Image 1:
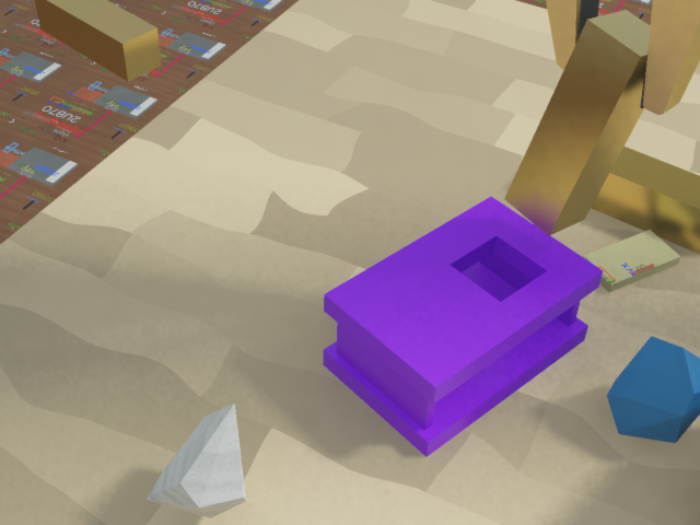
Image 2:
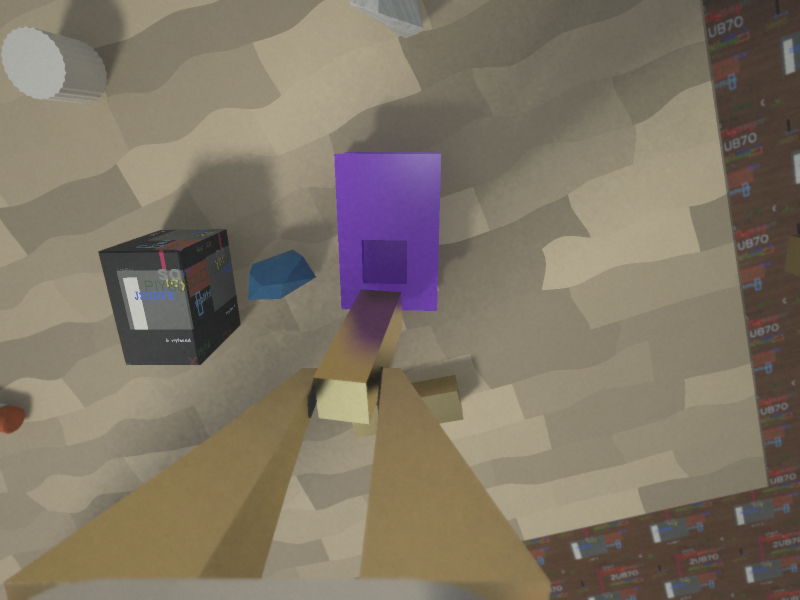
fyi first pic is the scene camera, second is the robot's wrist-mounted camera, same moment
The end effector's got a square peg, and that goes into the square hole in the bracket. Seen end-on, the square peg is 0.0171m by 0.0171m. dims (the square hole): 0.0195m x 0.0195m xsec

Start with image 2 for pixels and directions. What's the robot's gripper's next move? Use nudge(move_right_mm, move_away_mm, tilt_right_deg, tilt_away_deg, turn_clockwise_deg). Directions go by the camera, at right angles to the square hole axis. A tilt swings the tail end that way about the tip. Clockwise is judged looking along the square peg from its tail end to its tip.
nudge(-4.8, -16.0, 4, -13, 0)
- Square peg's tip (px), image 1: [544, 209]
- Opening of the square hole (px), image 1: [498, 267]
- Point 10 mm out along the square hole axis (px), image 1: [503, 241]
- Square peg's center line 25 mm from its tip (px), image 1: [580, 138]
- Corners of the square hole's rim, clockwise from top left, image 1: [449, 264], [496, 235], [547, 270], [500, 302]
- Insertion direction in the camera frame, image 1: [-0.03, 0.73, 0.68]
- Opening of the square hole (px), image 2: [384, 262]
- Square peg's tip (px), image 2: [382, 308]
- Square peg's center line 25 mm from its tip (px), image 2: [367, 342]
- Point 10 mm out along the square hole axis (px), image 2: [382, 268]
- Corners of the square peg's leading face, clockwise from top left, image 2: [361, 289], [401, 292], [402, 327], [363, 323]
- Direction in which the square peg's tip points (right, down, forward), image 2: [0.19, -0.50, 0.84]
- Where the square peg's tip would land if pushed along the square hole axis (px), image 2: [384, 298]
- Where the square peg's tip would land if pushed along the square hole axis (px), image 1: [537, 242]
